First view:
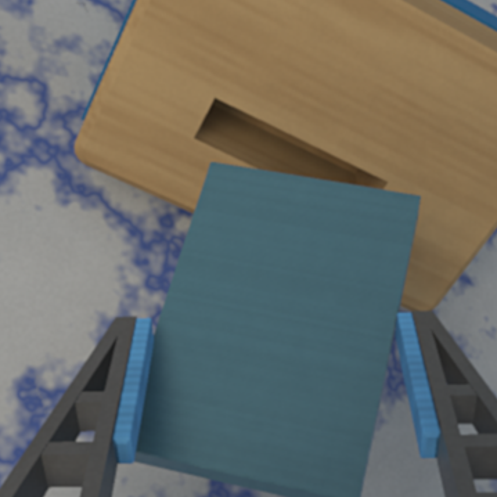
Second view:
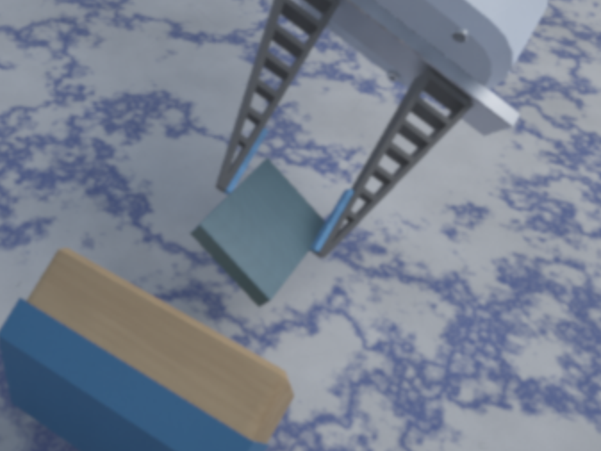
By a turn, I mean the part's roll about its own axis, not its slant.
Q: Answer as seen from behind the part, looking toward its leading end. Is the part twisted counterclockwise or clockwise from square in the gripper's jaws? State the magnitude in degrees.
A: Counterclockwise, 4 degrees
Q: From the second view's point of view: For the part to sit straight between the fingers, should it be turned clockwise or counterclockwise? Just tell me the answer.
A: Counterclockwise
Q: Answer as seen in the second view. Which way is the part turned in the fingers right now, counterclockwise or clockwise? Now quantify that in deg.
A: Clockwise, 4 degrees
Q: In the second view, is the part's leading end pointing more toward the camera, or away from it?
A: Toward
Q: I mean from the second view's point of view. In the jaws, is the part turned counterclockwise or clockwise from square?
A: Clockwise
